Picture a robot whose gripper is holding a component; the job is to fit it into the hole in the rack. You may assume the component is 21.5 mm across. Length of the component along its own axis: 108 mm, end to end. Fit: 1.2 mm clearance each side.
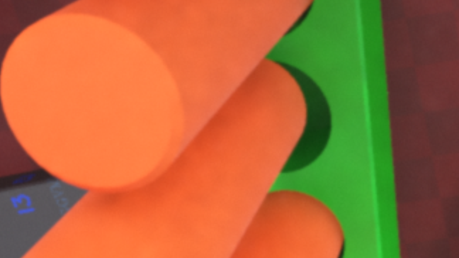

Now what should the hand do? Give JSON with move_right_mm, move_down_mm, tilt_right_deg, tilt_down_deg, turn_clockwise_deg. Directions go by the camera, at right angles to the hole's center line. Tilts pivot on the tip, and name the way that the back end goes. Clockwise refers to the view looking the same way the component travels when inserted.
{"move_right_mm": 3.4, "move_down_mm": 2.9, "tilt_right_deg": 0, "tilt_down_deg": 0, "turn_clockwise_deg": 0}

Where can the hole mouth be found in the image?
(274, 118)

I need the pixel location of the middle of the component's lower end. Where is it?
(254, 106)

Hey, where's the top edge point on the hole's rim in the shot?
(268, 60)

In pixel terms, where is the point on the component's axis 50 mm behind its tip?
(179, 204)

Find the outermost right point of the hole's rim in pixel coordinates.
(331, 119)

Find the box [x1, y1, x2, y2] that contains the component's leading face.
[207, 59, 301, 151]

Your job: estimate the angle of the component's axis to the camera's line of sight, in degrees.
22.8°

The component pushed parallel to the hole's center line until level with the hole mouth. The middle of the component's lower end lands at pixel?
(256, 104)

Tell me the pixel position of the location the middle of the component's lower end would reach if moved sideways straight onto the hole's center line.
(272, 120)
